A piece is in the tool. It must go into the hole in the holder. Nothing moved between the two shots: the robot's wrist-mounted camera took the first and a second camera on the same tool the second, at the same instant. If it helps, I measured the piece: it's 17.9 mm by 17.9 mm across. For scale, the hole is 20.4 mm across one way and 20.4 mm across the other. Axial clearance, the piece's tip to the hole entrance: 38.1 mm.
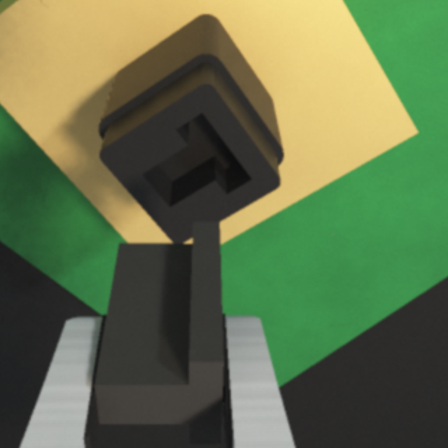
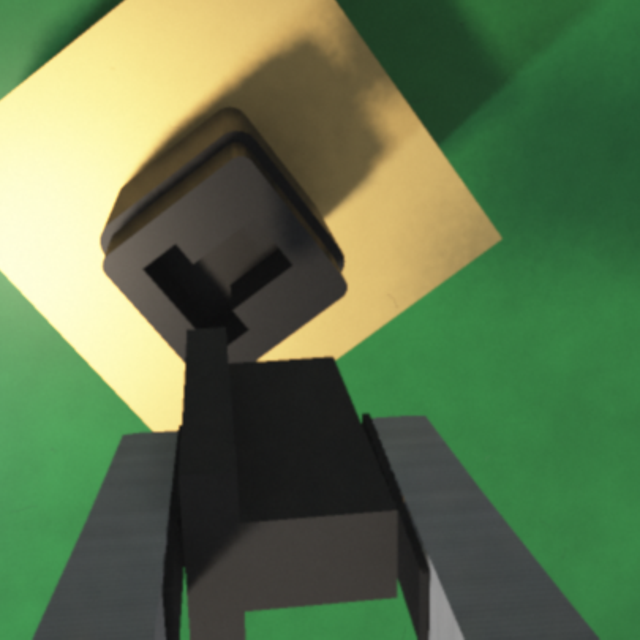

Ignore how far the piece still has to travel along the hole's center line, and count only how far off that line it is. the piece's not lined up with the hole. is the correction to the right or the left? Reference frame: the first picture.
to the right

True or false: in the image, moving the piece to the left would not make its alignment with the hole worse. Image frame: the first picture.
False

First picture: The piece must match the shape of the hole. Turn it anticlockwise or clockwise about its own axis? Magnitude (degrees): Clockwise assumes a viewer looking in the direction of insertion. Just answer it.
anticlockwise, 35.3 deg

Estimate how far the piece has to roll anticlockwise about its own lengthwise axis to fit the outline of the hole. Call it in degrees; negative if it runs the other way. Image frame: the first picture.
35.3

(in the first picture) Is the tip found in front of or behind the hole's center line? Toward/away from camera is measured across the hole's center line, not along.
in front

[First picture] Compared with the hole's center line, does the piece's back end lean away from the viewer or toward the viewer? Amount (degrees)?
away, 3.0 deg

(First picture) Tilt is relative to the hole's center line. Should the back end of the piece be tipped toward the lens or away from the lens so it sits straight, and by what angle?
Toward the lens, 3.0°

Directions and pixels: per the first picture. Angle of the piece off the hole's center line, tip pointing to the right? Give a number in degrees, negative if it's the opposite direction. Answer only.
-0.3
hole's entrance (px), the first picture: [191, 169]
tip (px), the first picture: [169, 261]
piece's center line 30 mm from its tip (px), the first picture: [160, 391]
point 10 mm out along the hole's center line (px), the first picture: [190, 191]
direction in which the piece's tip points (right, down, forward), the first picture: [-0.02, -0.57, 0.82]
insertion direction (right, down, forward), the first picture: [-0.02, -0.53, 0.85]
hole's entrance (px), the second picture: [226, 277]
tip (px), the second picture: [263, 392]
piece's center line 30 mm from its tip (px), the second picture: [289, 545]
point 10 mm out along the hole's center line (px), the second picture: [229, 299]
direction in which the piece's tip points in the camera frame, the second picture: [-0.08, -0.22, 0.97]
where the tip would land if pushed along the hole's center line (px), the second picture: [245, 284]
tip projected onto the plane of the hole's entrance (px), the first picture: [177, 163]
